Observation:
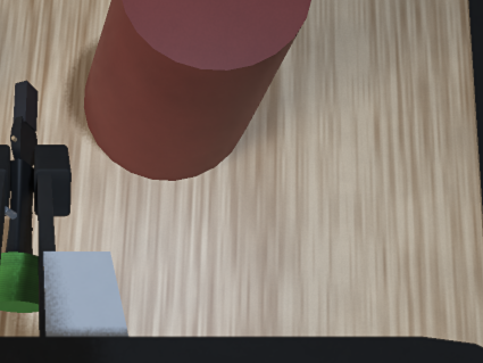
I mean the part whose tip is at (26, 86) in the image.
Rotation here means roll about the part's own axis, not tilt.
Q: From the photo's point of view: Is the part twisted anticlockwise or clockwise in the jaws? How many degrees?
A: 28° anticlockwise
